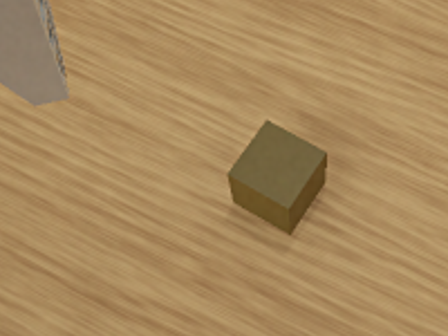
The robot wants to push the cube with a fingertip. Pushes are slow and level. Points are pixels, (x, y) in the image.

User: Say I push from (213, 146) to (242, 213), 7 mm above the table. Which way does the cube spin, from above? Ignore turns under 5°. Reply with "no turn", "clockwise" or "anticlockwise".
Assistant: anticlockwise
